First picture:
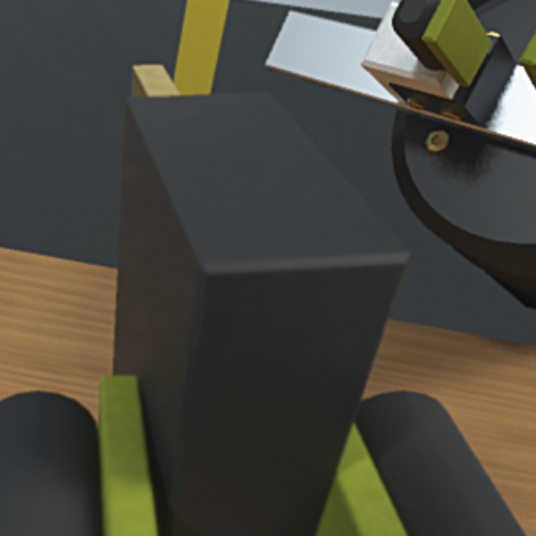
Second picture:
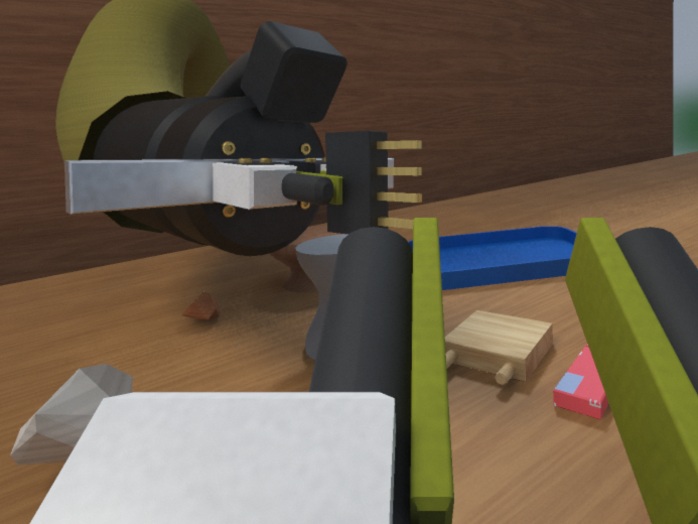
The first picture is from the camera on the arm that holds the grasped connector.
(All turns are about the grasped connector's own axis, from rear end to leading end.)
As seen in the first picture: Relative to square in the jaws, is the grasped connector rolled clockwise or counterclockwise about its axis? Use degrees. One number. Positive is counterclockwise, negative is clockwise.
0
